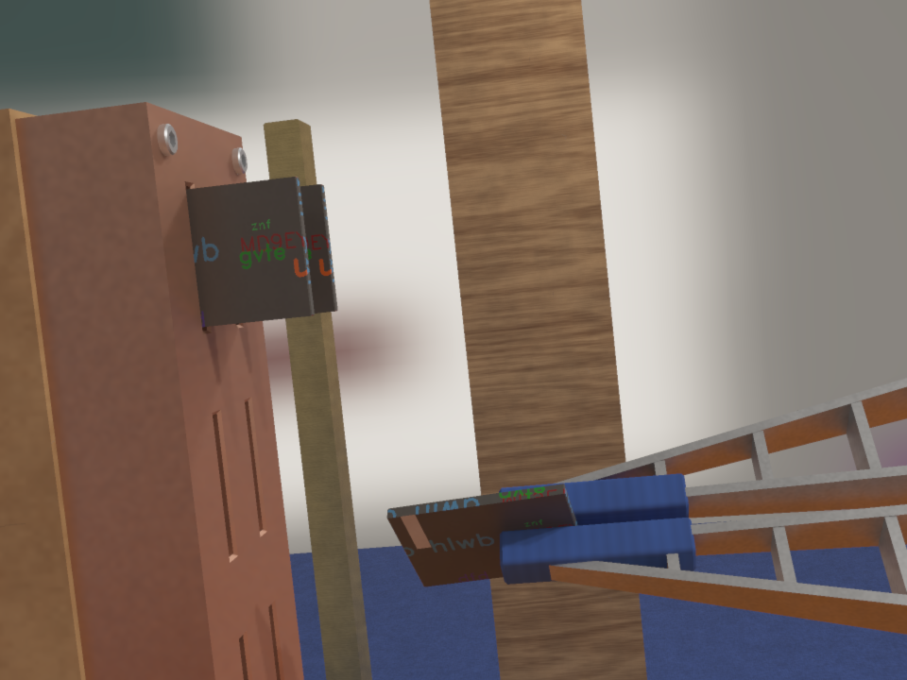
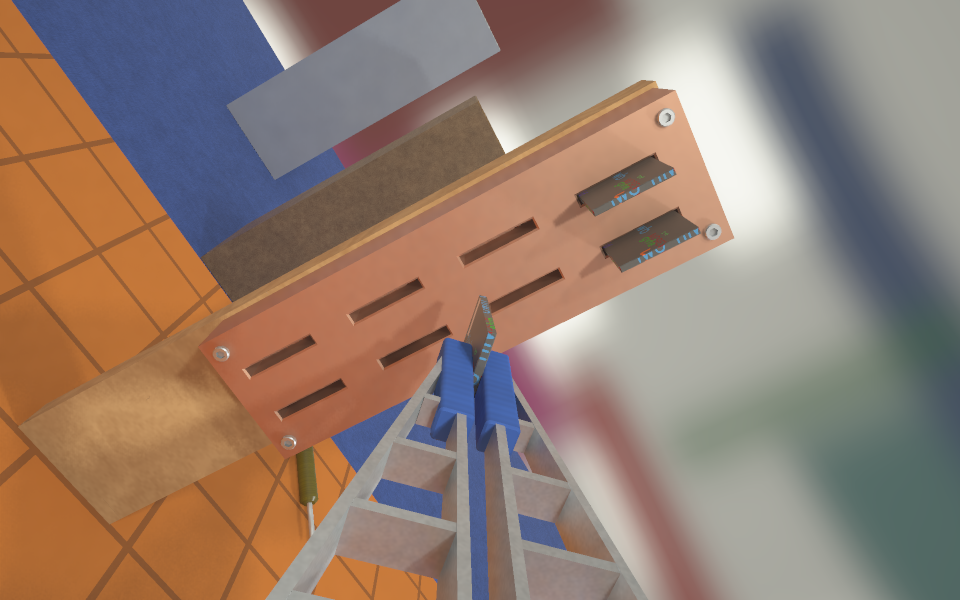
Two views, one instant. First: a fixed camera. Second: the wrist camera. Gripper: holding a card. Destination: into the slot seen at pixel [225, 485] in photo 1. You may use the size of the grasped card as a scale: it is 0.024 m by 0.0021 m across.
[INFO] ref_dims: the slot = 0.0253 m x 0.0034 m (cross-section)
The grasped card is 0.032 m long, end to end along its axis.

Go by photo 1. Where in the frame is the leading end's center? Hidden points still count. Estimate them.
(406, 549)
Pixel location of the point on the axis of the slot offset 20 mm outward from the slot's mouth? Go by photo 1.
(335, 476)
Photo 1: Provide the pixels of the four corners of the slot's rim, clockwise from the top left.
(213, 415), (220, 413), (236, 553), (230, 558)
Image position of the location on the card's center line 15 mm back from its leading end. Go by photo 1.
(485, 538)
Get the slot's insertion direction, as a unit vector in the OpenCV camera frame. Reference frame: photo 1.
[-0.99, 0.10, 0.12]
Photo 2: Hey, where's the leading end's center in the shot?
(469, 336)
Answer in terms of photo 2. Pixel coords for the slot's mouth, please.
(497, 242)
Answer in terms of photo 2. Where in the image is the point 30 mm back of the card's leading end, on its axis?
(474, 378)
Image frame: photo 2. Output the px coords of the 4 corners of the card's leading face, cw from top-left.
(479, 294), (486, 296), (459, 376), (452, 374)
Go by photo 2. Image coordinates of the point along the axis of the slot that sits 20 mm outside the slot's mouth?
(501, 262)
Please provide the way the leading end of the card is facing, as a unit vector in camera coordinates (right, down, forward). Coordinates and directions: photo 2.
[-0.06, -0.26, 0.96]
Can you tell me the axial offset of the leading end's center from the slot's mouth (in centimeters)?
2.87 cm
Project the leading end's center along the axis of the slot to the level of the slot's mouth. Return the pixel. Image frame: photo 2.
(468, 299)
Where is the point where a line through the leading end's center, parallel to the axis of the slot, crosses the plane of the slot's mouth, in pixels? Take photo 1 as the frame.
(256, 560)
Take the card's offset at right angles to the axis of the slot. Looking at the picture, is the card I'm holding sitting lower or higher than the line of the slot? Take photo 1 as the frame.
lower
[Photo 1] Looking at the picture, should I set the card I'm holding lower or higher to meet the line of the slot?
higher
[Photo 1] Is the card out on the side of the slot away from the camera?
Yes
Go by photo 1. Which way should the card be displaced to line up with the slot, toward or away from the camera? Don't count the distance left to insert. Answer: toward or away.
toward
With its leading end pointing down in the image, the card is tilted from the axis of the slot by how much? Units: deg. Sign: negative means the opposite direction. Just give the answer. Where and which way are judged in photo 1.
3
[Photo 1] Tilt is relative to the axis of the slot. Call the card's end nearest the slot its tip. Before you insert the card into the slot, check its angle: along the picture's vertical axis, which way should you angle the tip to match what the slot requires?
Up
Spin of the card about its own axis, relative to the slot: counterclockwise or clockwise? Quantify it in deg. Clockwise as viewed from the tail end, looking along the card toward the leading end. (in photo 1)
counterclockwise, 43°
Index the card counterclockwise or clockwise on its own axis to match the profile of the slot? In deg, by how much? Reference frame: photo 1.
clockwise, 43°
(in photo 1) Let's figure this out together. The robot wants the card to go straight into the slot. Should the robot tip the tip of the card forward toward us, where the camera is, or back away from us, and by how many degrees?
Forward toward us, 5 degrees.
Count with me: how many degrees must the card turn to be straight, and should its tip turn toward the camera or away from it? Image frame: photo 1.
5 degrees, toward the camera.
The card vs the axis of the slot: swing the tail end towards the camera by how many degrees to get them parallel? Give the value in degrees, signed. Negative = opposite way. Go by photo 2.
-5
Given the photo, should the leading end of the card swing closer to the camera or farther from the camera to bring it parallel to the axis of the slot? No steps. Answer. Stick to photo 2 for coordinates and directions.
closer
